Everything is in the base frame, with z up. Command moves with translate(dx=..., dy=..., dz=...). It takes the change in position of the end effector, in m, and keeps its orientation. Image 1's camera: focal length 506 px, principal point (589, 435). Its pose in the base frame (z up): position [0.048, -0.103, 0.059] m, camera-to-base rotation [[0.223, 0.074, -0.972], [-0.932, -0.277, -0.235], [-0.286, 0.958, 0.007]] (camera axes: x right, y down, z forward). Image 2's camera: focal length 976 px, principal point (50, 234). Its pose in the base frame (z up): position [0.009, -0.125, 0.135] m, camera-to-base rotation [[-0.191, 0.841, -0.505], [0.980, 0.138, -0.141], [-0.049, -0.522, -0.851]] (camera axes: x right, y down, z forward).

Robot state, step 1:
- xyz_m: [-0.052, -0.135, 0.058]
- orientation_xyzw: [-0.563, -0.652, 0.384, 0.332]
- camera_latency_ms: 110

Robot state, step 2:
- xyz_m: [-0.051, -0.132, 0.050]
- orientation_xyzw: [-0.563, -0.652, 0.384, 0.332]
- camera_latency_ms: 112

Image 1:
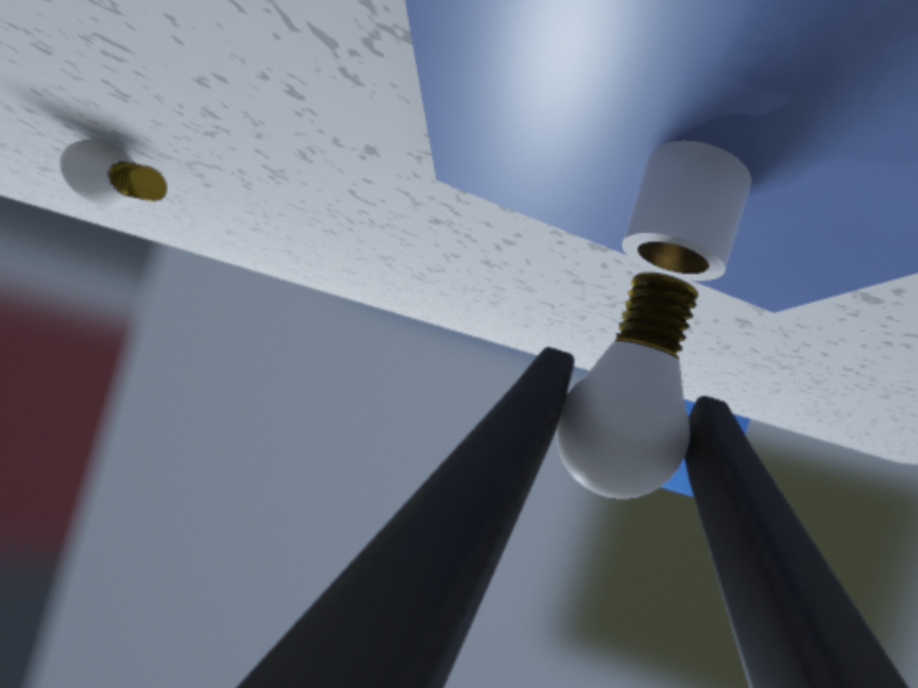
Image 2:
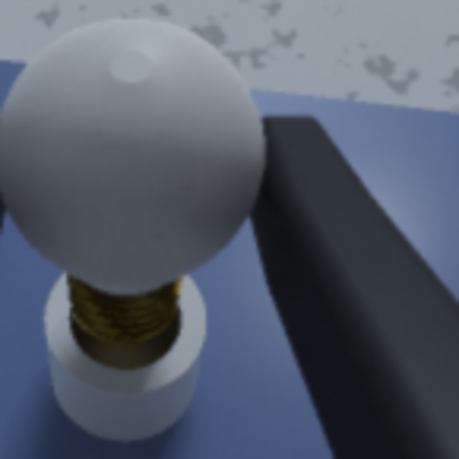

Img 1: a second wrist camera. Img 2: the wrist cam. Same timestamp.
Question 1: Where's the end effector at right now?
[-0.051, -0.132, 0.050]
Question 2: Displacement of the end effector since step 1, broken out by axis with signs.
[0.001, 0.003, -0.008]
